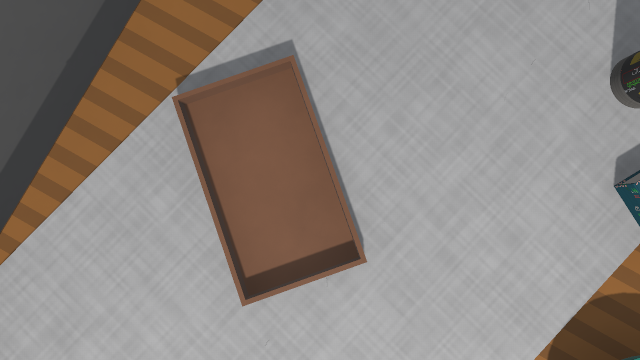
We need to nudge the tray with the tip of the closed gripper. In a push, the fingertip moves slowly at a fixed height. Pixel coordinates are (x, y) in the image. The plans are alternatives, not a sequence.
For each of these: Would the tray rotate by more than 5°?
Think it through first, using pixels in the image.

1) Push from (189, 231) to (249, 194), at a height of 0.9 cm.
Center of mass: (270, 179)
Looking along the push, its line passes 0.1 cm right of the center of mass.
That leaves almost no lever to turn it.
Answer: No.

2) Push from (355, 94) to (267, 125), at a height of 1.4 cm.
Center of mass: (270, 179)
Looking along the push, its line passes 4.3 cm right of the center of mass.
Pushing on the right turns it counterclockwise.
Answer: Yes.

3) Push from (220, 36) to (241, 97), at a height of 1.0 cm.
Center of mass: (270, 179)
The line of the push goes through the center of mass.
That leaves almost no lever to turn it.
Answer: No.

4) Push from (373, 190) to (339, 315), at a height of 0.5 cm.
Center of mass: (270, 179)
Looking along the push, its line passes 8.6 cm left of the center of mass.
Pushing on the left turns it clockwise.
Answer: Yes.

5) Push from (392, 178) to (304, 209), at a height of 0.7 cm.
Center of mass: (270, 179)
Looking along the push, its line passes 3.3 cm left of the center of mass.
Pushing on the left turns it clockwise.
Answer: Yes.
